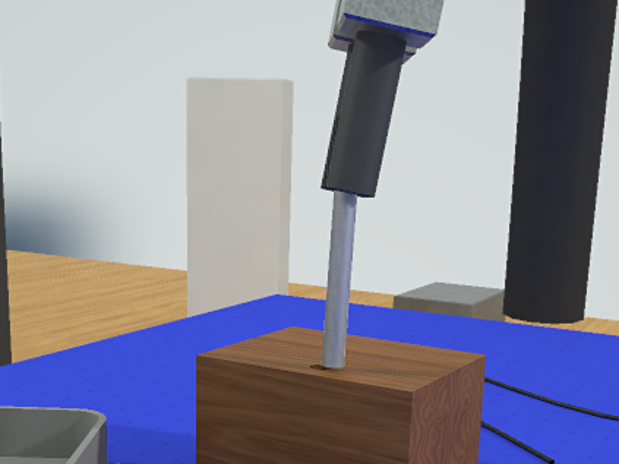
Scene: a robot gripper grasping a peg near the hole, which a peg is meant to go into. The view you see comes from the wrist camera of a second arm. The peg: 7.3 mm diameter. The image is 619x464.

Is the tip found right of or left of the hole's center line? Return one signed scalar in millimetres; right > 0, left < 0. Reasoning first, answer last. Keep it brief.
Tip at [332, 366], hole at [322, 367]
Gap along the axis ≈ 1.4 mm
Pushed straight in, it lands at [332, 370]
Its miss has a component of 10.5 px right
Scale that way ≈ 3.12 px/mm
Offset = 10.5 / 3.12 = 3.4 mm
So: 3.4
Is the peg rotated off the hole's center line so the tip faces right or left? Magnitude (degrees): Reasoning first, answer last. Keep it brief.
Tip at [332, 366]
50 mm back along its center line: [344, 206]
If it were straight, that would be at [338, 206]
The difference has a component of 6.0 px right
At about 3.25 px/mm, that's 6.0 / 3.25 = 1.8 mm
Its tail end leans asin(1.8 / 50) = 2° that way, so its tip points left
So: left, 2 deg
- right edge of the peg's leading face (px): [344, 366]
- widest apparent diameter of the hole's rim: 24 px
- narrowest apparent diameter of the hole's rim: 6 px
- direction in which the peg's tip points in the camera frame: [-0.08, 0.98, 0.18]
